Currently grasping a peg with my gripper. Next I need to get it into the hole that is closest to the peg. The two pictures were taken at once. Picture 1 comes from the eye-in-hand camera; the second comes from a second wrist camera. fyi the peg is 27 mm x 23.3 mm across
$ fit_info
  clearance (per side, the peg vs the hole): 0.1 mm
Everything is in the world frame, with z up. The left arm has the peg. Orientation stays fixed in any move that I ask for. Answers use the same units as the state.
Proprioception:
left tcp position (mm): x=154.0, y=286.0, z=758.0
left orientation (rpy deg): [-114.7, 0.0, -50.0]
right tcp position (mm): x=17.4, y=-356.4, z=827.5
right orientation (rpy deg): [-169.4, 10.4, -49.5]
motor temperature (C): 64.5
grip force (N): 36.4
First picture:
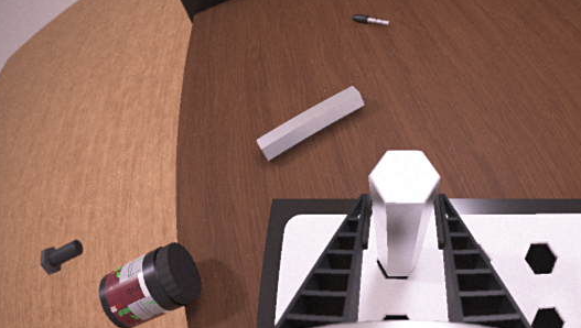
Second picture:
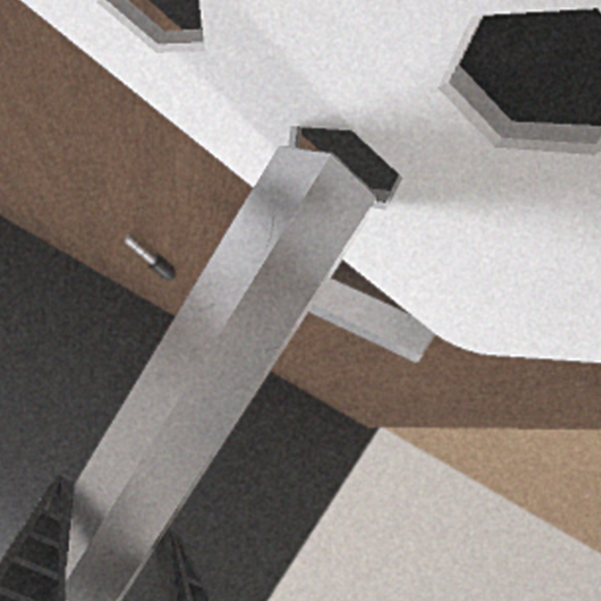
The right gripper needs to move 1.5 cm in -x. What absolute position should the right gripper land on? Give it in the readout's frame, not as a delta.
x=2.4, y=-356.4, z=827.5

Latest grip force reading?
36.4 N
